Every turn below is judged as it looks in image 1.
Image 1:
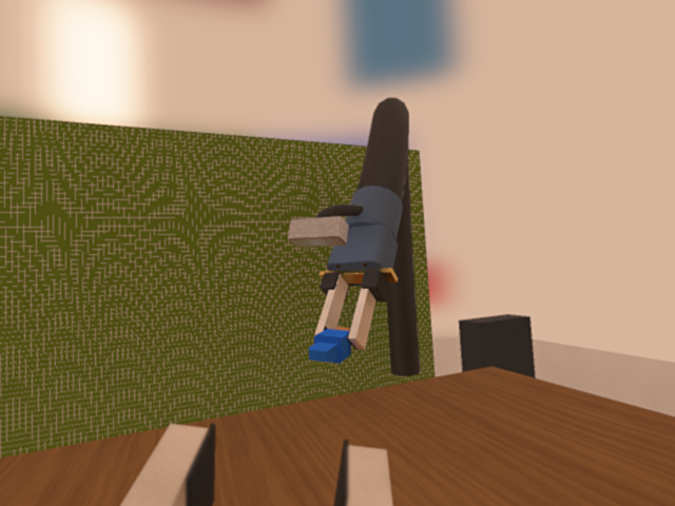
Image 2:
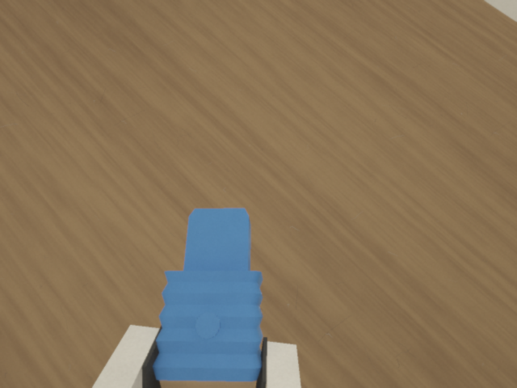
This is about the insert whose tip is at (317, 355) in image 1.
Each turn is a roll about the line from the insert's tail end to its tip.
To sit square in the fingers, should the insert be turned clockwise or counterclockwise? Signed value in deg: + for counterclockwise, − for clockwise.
5
